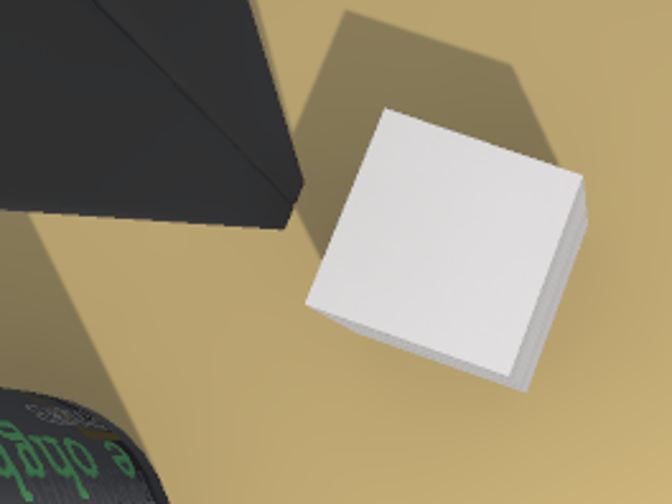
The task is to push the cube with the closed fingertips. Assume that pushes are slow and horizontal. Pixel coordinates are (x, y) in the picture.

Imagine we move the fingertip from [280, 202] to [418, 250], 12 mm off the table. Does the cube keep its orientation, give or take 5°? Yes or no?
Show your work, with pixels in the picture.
In the picture, it goes mostly right.
The center of mass is at [460, 260]. Projected to the push's height, it's at [464, 266].
The push's line passes through the center of mass.
Pushing right, through the center of mass, slides it with almost no turn.
Answer: Yes
